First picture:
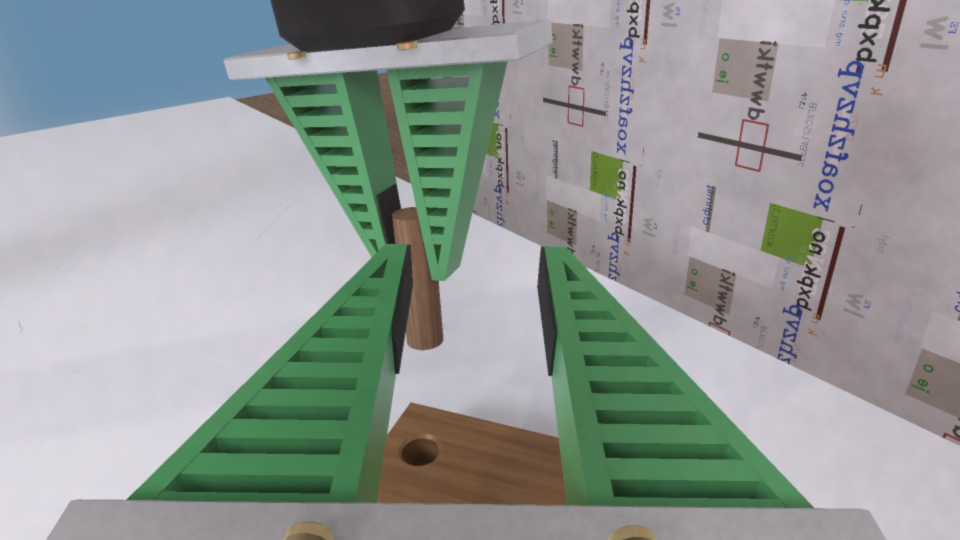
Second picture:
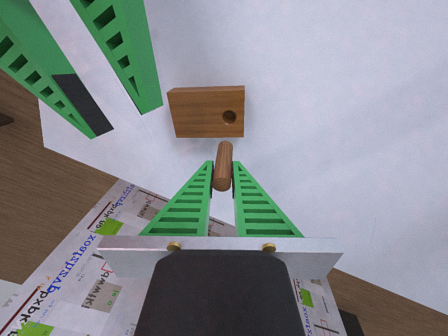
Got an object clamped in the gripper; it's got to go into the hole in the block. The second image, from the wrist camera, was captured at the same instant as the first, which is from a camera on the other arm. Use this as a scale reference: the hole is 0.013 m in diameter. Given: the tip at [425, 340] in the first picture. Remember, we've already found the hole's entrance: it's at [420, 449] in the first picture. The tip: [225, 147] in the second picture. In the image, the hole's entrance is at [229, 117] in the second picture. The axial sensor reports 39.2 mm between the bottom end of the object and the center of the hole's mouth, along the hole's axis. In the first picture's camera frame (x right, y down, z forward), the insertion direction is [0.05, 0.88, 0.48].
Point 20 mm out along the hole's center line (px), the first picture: [414, 405]
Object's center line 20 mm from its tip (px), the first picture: [419, 286]
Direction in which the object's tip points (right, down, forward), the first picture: [0.05, 0.90, 0.43]
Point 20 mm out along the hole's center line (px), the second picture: [227, 125]
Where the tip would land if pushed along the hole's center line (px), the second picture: [228, 128]
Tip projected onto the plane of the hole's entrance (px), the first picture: [434, 428]

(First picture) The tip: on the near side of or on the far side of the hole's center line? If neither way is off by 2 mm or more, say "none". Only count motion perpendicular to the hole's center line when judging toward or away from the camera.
Far side

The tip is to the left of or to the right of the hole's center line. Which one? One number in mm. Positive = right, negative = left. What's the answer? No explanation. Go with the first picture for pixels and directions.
6.1

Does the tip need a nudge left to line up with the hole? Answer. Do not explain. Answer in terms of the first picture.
Yes

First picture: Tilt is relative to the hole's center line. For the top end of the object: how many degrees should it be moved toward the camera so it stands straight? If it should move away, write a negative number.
+3°

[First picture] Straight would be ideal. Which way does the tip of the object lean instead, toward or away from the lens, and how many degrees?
Toward the lens, 3°

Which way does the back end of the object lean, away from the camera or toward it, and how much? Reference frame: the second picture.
Away from the camera, 3 degrees.

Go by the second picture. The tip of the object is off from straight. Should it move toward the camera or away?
away

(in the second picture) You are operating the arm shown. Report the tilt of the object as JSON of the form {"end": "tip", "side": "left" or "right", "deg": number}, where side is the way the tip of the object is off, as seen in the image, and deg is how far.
{"end": "tip", "side": "left", "deg": 2}

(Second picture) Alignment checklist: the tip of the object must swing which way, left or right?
right
